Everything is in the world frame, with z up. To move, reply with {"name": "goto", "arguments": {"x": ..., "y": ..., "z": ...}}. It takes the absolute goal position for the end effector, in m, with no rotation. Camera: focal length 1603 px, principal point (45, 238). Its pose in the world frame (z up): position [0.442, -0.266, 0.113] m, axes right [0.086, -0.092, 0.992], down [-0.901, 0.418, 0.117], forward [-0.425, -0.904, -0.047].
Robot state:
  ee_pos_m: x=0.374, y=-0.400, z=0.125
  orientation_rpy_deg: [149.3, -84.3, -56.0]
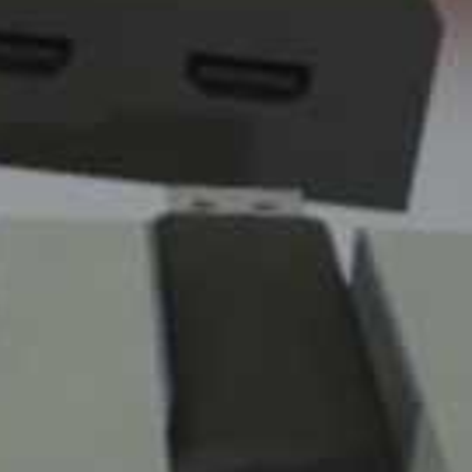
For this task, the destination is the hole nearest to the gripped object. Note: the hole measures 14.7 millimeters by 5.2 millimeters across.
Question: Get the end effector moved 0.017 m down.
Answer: {"name": "goto", "arguments": {"x": 0.374, "y": -0.400, "z": 0.108}}
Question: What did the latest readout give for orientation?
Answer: [149.3, -84.3, -56.0]
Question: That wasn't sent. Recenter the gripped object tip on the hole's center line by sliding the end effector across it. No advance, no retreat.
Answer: {"name": "goto", "arguments": {"x": 0.378, "y": -0.400, "z": 0.127}}
